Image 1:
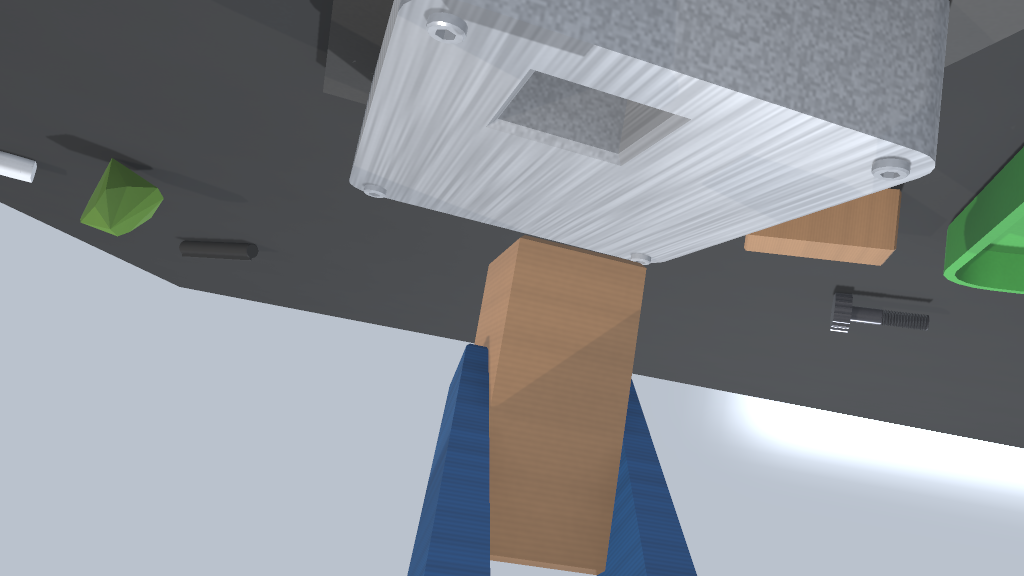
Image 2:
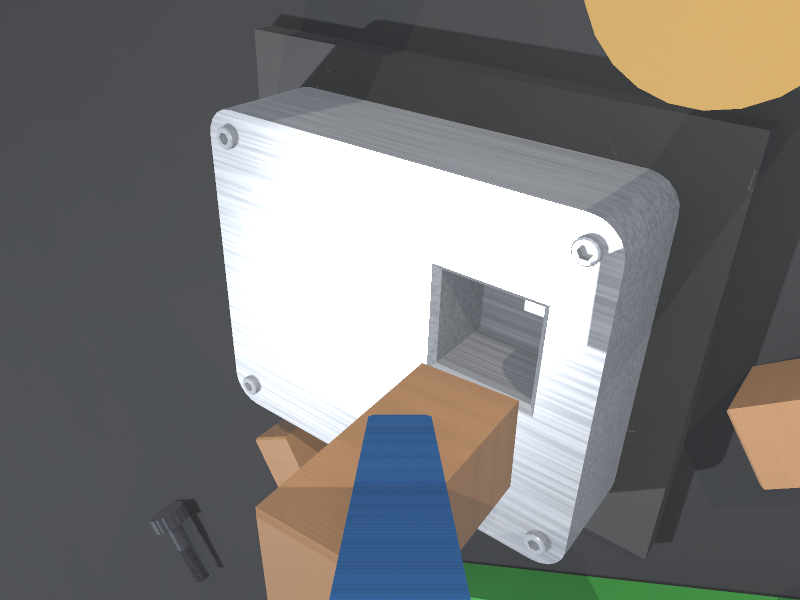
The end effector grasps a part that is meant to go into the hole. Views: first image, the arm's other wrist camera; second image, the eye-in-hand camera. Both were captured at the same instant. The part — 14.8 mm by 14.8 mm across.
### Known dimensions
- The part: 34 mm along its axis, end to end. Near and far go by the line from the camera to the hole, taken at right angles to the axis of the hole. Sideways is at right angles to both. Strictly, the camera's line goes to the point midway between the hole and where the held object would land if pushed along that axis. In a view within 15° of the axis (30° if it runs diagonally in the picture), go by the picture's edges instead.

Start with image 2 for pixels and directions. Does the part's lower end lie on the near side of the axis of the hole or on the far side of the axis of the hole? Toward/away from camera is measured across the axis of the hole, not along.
Near side
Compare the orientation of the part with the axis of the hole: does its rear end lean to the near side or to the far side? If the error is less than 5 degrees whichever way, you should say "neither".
neither
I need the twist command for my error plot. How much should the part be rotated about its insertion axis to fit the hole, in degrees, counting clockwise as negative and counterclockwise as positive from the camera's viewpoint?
-2°
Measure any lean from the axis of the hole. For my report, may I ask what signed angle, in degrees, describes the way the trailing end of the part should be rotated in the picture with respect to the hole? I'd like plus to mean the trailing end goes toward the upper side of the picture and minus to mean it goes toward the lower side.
+2°
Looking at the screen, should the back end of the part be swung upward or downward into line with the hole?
upward
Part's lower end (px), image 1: (563, 261)
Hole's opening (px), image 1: (581, 123)
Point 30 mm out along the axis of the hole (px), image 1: (543, 336)
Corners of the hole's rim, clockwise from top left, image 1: (536, 75), (678, 119), (617, 161), (496, 126)
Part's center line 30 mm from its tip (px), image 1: (521, 522)
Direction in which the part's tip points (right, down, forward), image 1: [0.17, -0.96, 0.21]
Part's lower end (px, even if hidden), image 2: (468, 422)
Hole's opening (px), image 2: (482, 340)
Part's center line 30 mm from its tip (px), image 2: (330, 568)
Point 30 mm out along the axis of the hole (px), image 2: (370, 433)
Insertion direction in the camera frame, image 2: [0.60, -0.40, 0.69]
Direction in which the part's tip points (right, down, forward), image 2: [0.57, -0.41, 0.71]
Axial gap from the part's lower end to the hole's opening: 22.1 mm
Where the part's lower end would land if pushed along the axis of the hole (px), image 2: (542, 351)
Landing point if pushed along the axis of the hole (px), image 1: (594, 89)
